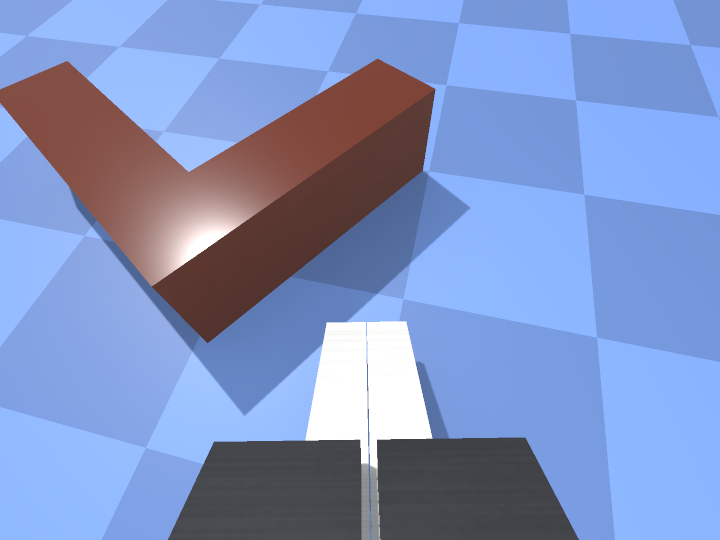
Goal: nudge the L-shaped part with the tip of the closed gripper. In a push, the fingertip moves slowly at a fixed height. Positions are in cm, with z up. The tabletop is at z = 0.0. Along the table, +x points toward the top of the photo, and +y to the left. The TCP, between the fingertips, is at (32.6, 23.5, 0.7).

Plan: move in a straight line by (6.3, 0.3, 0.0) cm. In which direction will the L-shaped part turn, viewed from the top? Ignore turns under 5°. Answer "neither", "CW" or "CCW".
CCW

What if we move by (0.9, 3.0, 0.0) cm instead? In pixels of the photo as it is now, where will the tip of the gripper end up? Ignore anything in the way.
(253, 309)
